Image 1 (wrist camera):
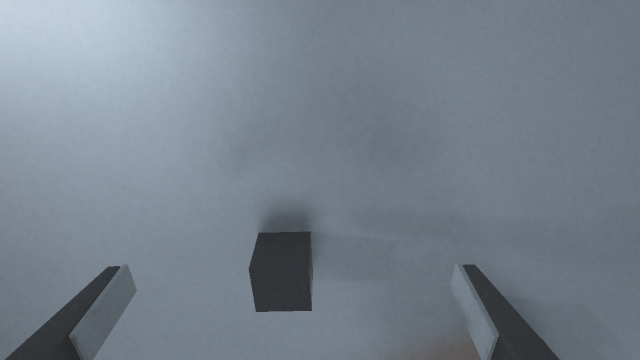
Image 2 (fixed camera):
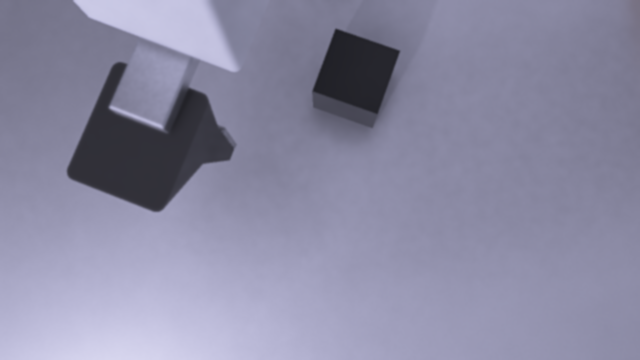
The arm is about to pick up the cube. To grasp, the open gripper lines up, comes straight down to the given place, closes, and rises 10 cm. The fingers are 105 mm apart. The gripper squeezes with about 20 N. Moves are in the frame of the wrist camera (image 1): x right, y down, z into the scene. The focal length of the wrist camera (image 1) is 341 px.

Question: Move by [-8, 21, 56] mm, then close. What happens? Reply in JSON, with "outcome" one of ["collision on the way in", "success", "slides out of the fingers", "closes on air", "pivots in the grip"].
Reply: {"outcome": "success"}

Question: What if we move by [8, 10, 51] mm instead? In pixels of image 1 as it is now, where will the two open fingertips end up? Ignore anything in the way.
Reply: [208, 267] and [426, 266]
